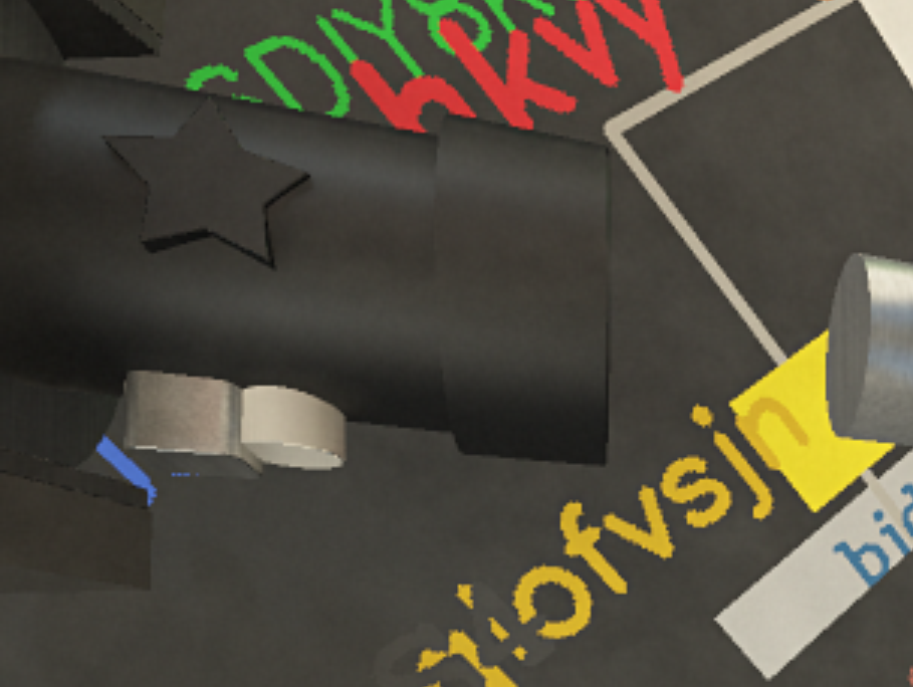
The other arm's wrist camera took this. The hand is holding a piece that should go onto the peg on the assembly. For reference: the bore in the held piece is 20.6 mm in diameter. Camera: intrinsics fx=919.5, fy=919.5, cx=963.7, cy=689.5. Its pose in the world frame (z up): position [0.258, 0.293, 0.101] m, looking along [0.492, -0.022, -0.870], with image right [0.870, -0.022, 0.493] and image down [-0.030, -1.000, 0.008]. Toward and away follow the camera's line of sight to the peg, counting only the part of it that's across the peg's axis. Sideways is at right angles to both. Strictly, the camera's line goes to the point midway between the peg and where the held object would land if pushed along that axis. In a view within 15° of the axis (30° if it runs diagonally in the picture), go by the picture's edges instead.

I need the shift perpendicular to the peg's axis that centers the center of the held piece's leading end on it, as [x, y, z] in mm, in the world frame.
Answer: [0.0, 0.2, 0.4]

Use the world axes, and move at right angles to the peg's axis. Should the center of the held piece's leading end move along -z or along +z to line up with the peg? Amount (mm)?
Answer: 0 mm

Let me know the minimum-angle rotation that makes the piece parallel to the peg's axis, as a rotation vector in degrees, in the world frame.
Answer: [0, 0, 0]

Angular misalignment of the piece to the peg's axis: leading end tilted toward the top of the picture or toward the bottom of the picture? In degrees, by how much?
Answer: 0°

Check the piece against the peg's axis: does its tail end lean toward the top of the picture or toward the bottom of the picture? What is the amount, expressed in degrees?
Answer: 0°
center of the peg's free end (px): (846, 348)
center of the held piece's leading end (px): (607, 315)
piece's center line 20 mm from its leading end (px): (374, 281)
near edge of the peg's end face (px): (868, 351)
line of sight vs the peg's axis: 76°
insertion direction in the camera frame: [0.93, 0.01, 0.38]
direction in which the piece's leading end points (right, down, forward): [0.93, 0.00, 0.38]
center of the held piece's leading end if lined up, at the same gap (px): (607, 311)
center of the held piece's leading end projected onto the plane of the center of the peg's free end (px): (845, 351)
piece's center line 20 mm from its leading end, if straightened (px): (374, 280)
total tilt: 0°
